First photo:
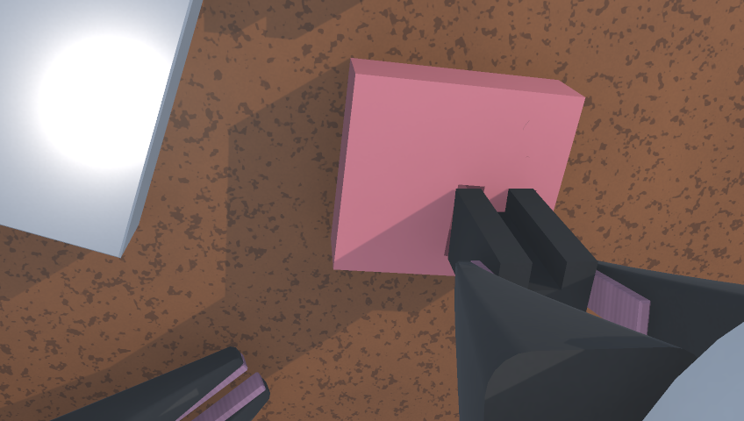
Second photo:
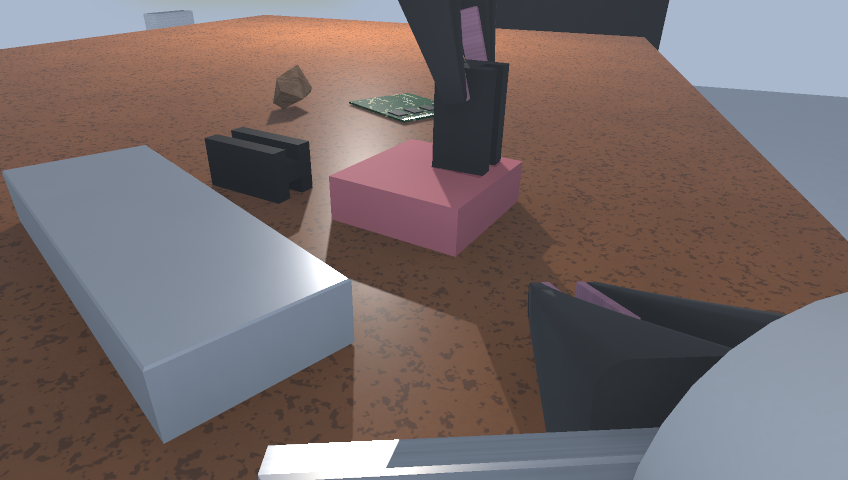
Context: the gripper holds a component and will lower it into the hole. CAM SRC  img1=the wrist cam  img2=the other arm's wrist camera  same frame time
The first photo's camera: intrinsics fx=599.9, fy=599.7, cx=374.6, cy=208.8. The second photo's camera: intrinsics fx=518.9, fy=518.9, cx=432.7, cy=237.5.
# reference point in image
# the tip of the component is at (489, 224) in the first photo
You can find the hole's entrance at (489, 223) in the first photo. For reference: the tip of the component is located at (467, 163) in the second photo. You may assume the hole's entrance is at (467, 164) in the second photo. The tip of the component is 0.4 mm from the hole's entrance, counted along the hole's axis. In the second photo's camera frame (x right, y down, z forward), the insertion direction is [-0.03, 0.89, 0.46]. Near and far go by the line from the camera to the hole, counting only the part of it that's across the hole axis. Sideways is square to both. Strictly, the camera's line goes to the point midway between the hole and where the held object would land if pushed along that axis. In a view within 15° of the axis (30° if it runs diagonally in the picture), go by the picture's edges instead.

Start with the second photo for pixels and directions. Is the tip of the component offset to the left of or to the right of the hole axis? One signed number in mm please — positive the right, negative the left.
0
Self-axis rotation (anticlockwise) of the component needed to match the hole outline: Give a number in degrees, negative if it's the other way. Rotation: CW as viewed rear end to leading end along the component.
-4.5
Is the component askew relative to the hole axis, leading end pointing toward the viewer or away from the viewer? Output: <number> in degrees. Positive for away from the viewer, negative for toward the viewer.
-0.9
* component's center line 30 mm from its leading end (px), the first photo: (524, 278)
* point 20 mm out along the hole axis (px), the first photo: (510, 258)
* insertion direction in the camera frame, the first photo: [-0.10, -0.44, 0.89]
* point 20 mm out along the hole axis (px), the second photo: (470, 119)
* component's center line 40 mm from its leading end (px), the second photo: (472, 68)
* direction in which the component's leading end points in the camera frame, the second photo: [-0.03, 0.89, 0.45]
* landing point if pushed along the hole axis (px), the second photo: (467, 164)
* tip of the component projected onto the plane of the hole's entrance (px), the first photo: (489, 223)
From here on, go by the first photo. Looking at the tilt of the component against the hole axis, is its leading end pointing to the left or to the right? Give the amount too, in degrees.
left, 0.9°
